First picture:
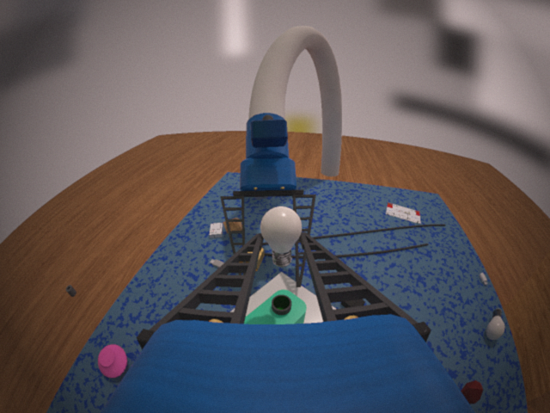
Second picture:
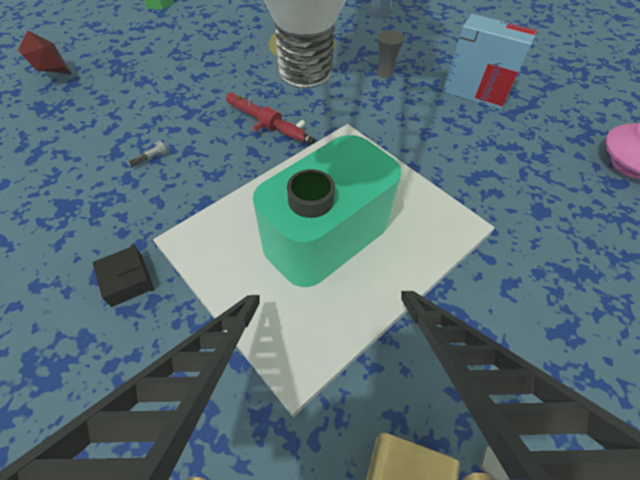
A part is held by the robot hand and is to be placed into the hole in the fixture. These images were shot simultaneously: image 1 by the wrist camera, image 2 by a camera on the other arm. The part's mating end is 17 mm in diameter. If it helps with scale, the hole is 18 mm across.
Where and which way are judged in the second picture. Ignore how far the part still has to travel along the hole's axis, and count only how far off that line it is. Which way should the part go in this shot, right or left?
It should go right.
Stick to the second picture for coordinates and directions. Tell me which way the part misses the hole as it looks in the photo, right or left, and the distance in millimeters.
Left, 1.5 millimeters
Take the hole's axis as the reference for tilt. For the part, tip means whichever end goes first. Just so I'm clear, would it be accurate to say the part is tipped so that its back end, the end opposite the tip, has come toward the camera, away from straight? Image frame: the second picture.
Yes
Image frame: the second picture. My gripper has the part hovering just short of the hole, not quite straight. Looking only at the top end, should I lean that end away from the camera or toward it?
Away from the camera.
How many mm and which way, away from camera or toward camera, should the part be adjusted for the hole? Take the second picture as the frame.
7.4 mm away from the camera.
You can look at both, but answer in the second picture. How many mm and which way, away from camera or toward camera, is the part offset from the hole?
7.4 mm toward the camera.
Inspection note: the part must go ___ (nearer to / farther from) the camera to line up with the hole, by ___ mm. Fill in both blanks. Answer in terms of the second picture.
Farther from, 7.4 mm
